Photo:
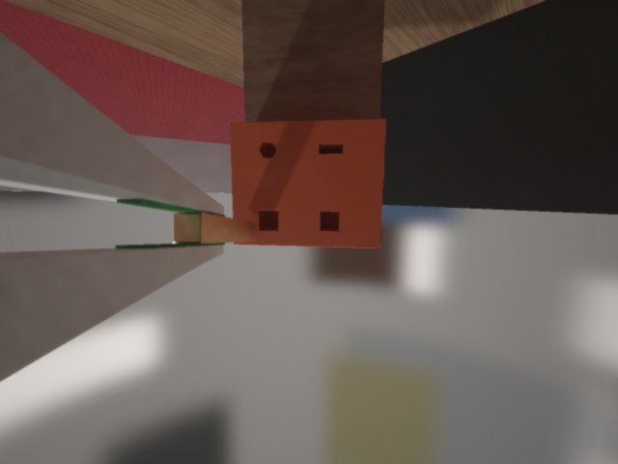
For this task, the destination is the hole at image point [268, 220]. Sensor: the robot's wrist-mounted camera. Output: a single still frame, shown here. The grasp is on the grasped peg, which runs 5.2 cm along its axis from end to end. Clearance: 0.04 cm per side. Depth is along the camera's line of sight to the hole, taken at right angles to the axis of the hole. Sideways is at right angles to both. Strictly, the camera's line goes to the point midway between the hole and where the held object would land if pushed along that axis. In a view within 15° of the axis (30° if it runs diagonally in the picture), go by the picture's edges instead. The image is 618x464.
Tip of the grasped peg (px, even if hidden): (247, 232)
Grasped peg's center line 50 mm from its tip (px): (190, 228)
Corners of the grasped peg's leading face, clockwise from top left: (240, 223), (256, 223), (255, 240), (239, 240)
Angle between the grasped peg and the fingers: 0.0°
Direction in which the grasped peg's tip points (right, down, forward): [0.15, 0.03, 0.99]

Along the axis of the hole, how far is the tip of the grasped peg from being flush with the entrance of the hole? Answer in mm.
Can't tell exactly when looking along the axis: probably 0 to 11 mm. A look from the side would settle it.
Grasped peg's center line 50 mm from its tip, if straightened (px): (198, 253)

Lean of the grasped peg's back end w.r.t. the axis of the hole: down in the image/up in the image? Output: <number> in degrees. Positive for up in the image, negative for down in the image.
+9.8

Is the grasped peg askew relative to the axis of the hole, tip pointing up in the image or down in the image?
Down

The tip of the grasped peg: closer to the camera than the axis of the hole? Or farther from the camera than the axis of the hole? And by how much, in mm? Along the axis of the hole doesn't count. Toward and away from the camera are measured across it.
Farther, 11.6 mm

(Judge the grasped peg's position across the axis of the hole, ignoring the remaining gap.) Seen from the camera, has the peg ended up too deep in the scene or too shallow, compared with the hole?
Too deep

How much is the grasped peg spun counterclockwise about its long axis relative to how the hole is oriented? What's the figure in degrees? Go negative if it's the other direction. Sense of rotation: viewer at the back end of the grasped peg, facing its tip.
+1.4
